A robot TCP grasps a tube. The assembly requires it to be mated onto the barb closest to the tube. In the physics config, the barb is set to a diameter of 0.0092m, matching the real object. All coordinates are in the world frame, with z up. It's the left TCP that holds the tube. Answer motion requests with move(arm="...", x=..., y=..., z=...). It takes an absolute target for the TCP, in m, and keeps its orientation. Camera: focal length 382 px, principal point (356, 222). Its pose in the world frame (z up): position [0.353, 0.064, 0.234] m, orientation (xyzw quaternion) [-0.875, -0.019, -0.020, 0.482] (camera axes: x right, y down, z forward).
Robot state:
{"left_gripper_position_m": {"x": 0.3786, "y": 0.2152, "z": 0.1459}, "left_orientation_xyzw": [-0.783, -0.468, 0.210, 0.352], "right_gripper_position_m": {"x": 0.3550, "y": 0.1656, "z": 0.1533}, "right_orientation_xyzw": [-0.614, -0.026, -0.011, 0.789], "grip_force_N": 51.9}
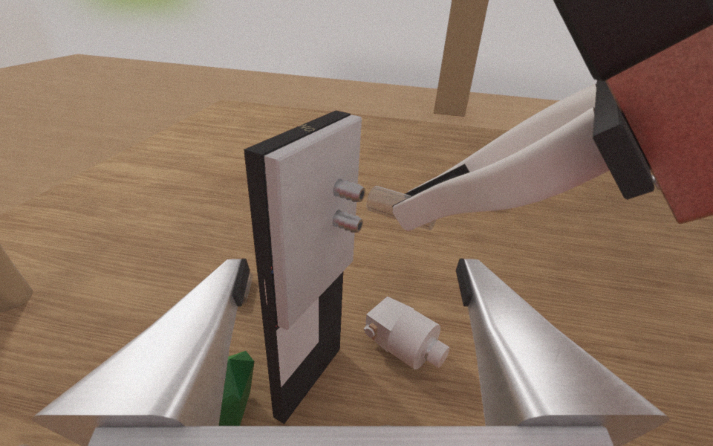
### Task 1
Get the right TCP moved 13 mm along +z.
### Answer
move(arm="right", x=0.3550, y=0.1656, z=0.1663)

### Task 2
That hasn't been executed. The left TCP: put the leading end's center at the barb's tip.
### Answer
move(arm="left", x=0.3736, y=0.2179, z=0.1459)
